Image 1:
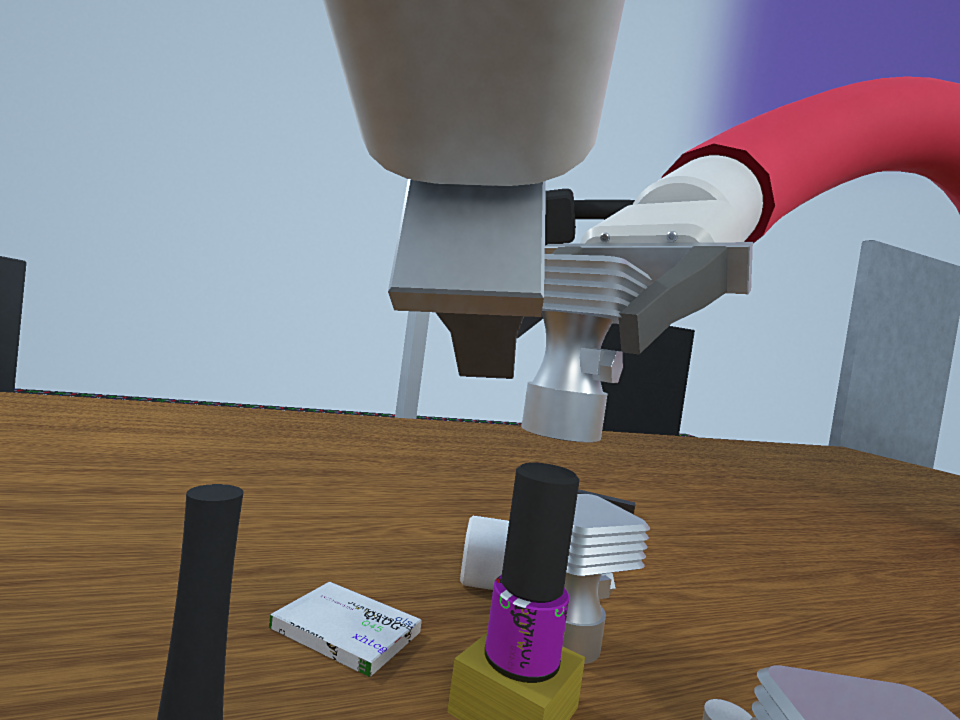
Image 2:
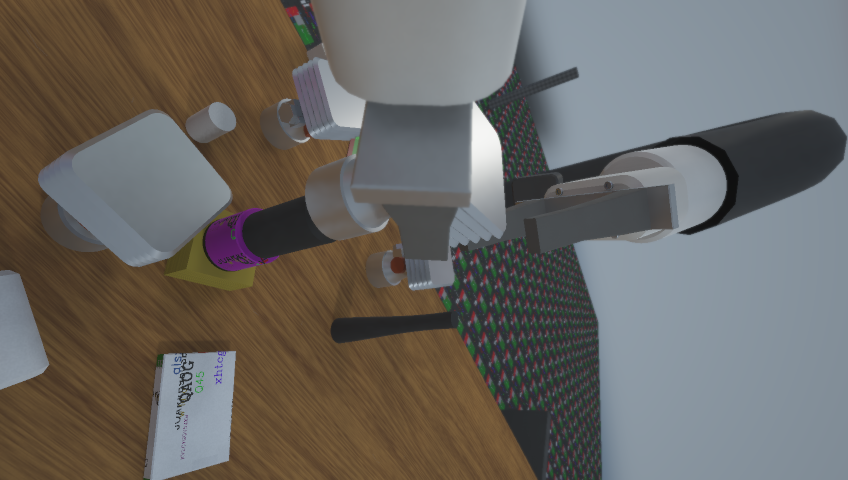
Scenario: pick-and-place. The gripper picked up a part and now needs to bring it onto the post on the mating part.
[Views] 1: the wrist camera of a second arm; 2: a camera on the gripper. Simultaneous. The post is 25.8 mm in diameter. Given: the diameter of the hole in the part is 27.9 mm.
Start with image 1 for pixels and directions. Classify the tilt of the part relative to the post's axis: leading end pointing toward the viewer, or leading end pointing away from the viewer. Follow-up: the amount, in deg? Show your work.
If it were straight, the part would be seen about 81° from end-on
It's seen about 81° from end-on
Its back end leans 81 - 81 = 0°
Final answer: 0°
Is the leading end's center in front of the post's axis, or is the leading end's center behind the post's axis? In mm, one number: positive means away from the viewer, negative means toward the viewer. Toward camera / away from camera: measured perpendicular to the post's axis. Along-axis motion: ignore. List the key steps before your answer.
Image 1: leading end at (560, 432), post at (548, 470)
Image 2: leading end at (333, 203), post at (327, 216)
Let g be the gap along the axis, d the offset away from image 1's camera, and s the offset to the right in image 1
s ≈ 2.9 mm
In image 1 it looks 16.2 mm out along the axis: 0.97 g + 0.24 d = 16.2
In image 2 it looks 4.1 mm out along the axis: 0.75 g - 0.65 d + 0.12 s = 4.1
Solving: g = 14.1 mm, d = 10.5 mm
Final answer: +10.5
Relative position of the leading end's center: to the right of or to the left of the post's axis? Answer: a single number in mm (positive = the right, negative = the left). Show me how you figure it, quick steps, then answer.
Leading end at (560, 432), post at (548, 470)
Gap along the axis ≈ 14.1 mm
Pushed straight on, it lands at (556, 465)
Its miss has a component of 7.1 px to the right
Scale that way ≈ 2.44 px/mm
Offset = 7.1 / 2.44 = 2.9 mm
Final answer: +2.9
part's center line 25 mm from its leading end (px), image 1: (568, 374)
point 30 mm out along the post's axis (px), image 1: (558, 397)
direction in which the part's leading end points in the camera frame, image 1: [-0.13, 0.99, 0.04]
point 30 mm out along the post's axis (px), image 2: (376, 202)
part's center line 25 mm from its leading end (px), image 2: (378, 189)
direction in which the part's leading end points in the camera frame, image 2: [-0.85, 0.18, 0.49]
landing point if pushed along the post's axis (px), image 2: (310, 210)
